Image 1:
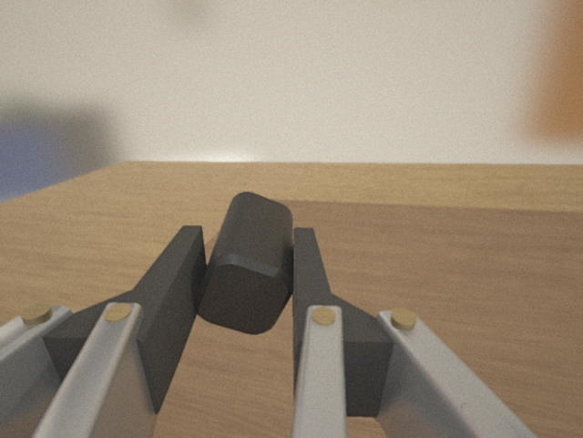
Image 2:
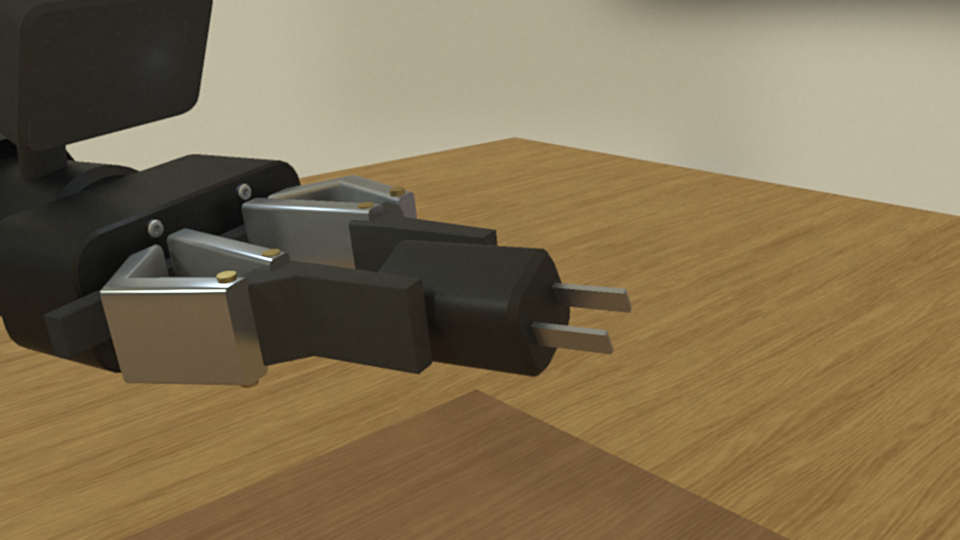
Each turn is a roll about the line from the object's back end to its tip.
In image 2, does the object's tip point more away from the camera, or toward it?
Toward
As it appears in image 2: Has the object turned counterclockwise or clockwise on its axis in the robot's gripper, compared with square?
Counterclockwise
